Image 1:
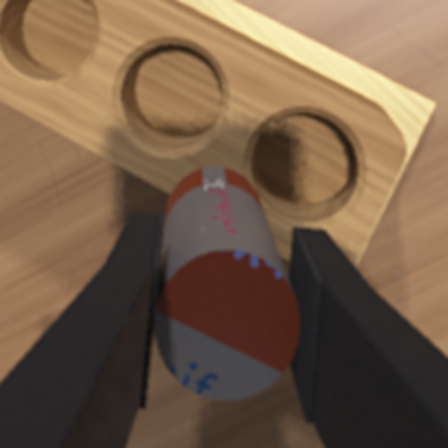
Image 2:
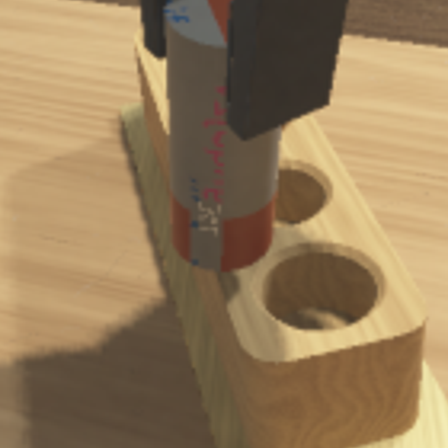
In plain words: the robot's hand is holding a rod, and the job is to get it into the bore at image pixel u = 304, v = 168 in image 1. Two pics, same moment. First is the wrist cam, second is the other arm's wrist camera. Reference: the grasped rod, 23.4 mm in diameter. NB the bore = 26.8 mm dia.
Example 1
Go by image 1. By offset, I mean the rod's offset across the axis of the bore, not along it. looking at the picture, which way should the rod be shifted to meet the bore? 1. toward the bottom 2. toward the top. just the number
2
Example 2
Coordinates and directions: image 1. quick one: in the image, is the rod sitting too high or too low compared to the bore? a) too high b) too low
b
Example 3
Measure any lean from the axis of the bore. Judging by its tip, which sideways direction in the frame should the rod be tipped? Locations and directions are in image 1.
Right
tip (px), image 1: (214, 216)
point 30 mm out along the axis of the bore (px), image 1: (304, 199)
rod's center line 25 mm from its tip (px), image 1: (218, 251)
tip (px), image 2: (222, 233)
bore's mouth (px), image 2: (318, 284)
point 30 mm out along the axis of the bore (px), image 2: (317, 175)
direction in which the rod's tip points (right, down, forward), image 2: [-0.07, 0.73, 0.68]
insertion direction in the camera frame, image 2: [0.03, 0.81, 0.59]
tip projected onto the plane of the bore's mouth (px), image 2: (224, 260)
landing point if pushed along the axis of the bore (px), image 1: (218, 207)
